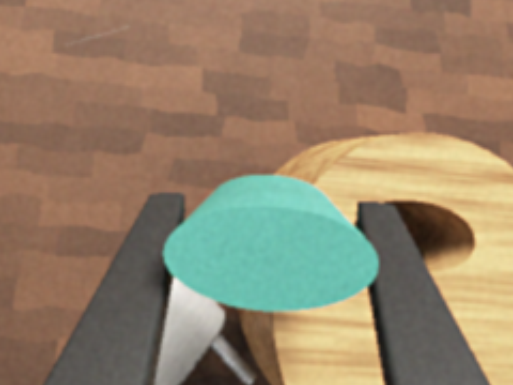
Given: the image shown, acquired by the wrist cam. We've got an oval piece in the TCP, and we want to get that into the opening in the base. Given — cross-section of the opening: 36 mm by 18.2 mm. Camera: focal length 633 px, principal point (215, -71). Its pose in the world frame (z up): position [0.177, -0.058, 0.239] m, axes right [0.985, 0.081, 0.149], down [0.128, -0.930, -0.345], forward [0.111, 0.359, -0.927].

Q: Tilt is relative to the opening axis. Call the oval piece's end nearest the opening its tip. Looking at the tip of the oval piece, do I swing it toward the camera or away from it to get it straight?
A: Toward
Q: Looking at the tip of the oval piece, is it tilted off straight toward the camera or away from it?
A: Away
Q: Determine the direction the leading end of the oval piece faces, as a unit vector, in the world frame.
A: [0.23, 0.06, -0.97]
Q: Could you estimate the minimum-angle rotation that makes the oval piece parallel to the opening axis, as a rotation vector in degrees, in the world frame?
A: [-4, 13, 0]
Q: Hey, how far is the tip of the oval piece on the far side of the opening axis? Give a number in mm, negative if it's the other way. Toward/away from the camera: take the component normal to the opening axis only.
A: -43.2
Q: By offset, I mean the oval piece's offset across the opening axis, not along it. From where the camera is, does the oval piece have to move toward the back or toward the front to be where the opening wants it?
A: back
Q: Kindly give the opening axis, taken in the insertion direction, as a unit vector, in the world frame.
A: [0.00, 0.00, -1.00]
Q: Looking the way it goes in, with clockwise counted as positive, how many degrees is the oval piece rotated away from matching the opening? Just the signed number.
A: -2.9
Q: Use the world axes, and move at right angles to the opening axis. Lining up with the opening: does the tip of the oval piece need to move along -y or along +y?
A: -y
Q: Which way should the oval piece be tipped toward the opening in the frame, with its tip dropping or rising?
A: dropping
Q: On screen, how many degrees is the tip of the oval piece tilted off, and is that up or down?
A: 5.3°, up
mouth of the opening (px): (414, 235)
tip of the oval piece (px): (269, 203)
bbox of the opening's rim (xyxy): [353, 199, 474, 272]
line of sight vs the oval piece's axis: 5.4 deg
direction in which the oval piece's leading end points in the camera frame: [0.08, 0.31, 0.95]
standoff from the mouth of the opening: 6.2 mm
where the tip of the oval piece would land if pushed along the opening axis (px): (264, 201)
